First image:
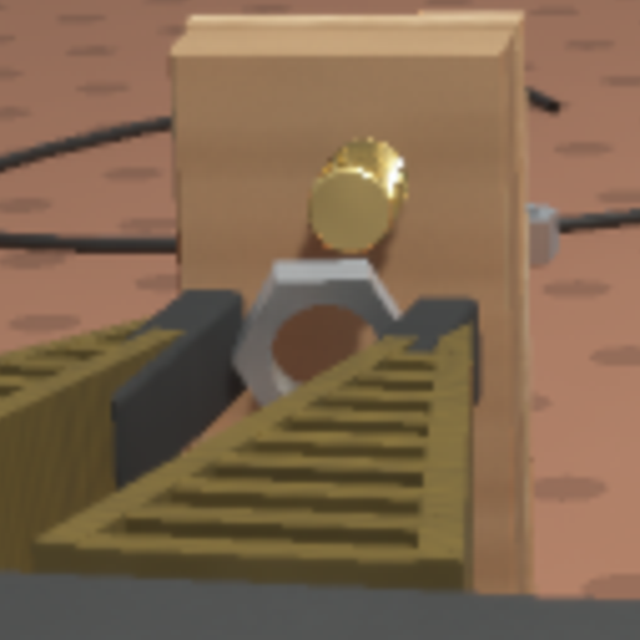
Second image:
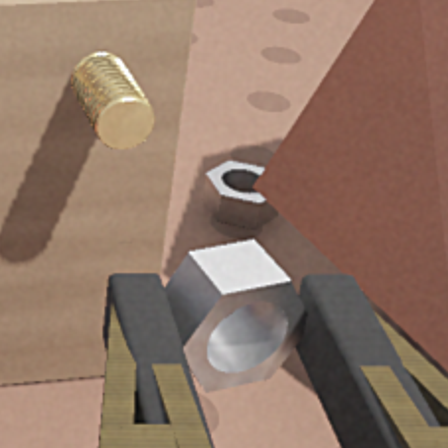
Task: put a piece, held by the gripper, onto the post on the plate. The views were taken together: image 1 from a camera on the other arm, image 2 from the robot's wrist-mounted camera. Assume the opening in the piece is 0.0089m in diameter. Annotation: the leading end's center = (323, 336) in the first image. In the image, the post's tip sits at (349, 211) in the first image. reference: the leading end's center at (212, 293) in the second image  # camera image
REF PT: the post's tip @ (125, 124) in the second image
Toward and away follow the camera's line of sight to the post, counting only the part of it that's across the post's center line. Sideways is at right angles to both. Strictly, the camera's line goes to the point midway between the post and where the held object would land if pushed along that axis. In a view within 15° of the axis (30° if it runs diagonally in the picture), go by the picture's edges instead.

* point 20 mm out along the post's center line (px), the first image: (319, 265)
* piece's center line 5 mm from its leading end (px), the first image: (324, 352)
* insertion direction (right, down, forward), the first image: [0.04, -0.21, 0.98]
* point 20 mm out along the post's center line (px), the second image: (180, 219)
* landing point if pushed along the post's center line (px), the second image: (131, 151)
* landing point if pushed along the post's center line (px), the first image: (364, 257)

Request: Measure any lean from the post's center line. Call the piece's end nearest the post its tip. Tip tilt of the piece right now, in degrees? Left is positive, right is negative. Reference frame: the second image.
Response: +7.4°

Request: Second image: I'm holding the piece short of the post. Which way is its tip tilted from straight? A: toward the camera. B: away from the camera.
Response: A

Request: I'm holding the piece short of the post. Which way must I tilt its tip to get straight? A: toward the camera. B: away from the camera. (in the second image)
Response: B

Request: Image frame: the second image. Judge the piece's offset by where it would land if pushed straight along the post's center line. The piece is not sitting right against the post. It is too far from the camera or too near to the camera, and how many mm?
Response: Too far from the camera, by 4.2 mm.

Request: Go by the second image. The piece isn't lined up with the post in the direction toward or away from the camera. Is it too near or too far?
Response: Too far

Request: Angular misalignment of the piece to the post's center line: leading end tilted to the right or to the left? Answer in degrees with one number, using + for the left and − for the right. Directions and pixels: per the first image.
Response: 7.8

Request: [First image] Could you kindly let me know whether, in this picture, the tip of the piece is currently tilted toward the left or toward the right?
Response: The tip is tilted toward the left.
